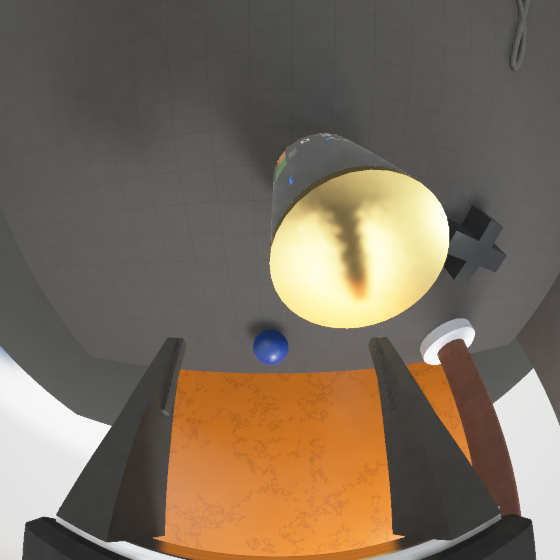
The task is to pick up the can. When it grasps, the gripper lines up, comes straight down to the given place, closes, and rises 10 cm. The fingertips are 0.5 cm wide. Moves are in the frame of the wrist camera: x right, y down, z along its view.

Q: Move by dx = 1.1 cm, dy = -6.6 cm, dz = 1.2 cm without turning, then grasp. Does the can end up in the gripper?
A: No.

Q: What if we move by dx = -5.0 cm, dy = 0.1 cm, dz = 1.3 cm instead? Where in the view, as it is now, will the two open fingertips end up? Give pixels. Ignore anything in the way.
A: [109, 328] and [247, 337]

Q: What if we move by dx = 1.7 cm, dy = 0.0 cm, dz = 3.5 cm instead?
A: [239, 326] and [375, 324]

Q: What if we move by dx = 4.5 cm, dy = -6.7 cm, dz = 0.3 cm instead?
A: [298, 176] and [447, 192]

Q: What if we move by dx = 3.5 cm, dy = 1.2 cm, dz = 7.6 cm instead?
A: [275, 333] and [377, 330]

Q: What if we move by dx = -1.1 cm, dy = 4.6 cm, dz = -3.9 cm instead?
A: [136, 487] and [357, 501]

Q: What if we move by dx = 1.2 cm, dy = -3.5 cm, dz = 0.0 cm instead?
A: [212, 252] and [397, 253]

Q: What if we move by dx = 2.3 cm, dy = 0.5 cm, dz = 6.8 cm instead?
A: [257, 325] and [366, 323]

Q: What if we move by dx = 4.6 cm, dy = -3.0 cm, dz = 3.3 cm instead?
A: [296, 269] and [423, 270]
